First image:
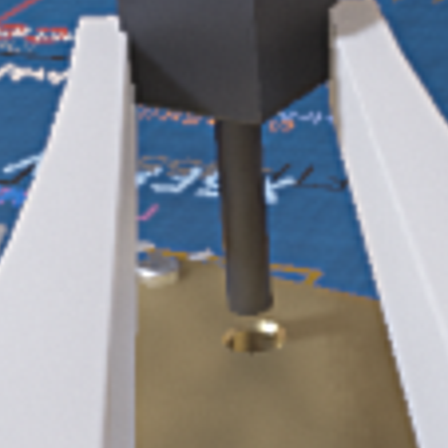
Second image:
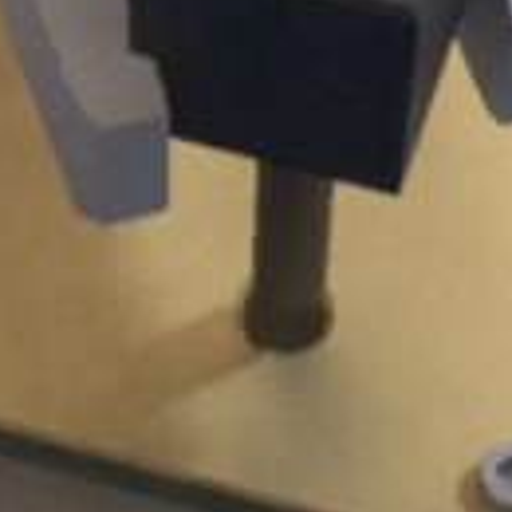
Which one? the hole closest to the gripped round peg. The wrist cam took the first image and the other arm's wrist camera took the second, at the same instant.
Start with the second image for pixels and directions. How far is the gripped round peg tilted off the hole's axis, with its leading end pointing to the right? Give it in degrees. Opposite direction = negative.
0.1
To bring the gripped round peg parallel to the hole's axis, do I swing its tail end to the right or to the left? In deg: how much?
0.1 degrees right
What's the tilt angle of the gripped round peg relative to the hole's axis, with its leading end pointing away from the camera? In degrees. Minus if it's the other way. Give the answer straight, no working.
-0.2
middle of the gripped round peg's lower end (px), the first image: (250, 305)
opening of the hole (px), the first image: (254, 337)
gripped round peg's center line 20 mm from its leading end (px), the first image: (236, 113)
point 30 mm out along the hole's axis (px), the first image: (234, 47)
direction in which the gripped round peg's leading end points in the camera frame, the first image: [0.08, 0.95, 0.29]
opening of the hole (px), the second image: (283, 311)
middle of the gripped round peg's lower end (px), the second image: (288, 280)
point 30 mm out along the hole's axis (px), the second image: (302, 13)
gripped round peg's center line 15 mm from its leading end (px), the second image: (298, 136)
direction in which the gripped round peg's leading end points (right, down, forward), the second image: [0.03, 0.51, 0.86]
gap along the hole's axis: 3 mm
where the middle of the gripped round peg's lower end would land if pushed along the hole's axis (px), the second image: (286, 310)
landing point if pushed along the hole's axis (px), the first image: (252, 337)
